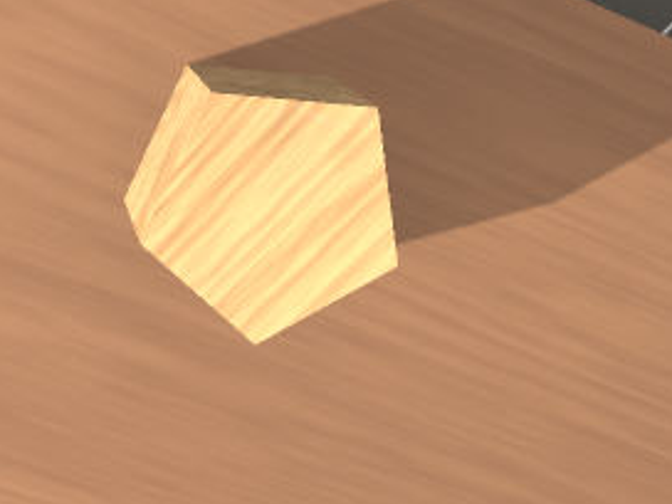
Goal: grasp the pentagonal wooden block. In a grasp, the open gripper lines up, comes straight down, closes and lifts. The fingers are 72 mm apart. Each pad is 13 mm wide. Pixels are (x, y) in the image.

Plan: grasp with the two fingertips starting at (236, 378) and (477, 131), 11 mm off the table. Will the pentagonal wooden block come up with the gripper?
No.
